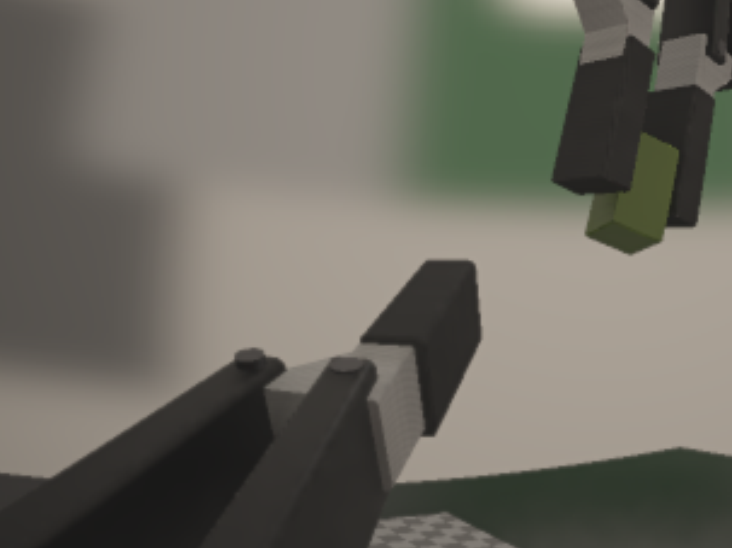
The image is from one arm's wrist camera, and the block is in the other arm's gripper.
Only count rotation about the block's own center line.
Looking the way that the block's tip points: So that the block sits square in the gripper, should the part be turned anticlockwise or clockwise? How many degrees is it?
anticlockwise, 21 deg

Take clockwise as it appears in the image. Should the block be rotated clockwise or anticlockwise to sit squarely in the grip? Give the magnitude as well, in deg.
clockwise, 21 deg
